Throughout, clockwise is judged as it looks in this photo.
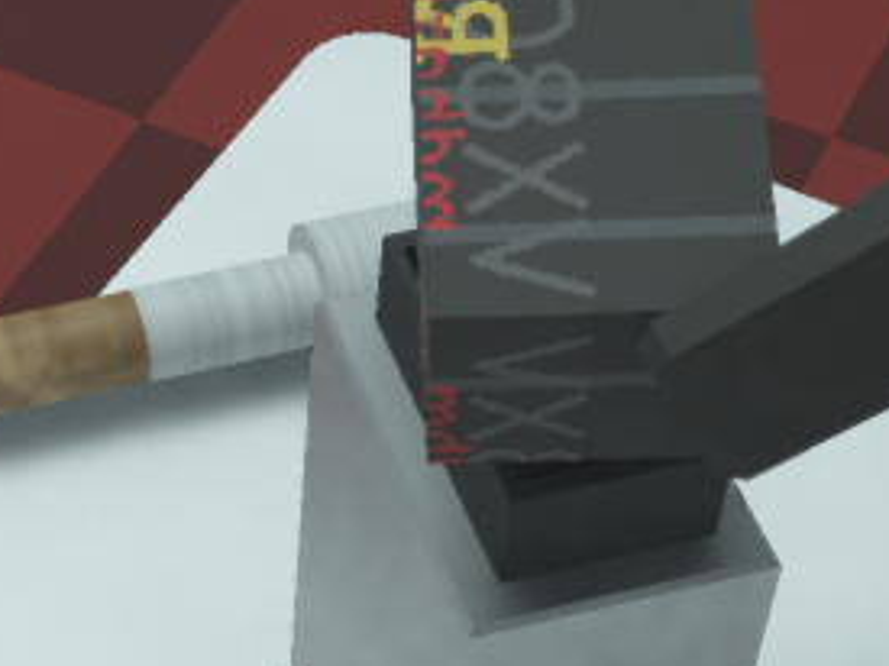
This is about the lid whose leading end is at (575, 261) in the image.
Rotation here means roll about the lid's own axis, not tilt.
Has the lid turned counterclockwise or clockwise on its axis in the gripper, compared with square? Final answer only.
Clockwise
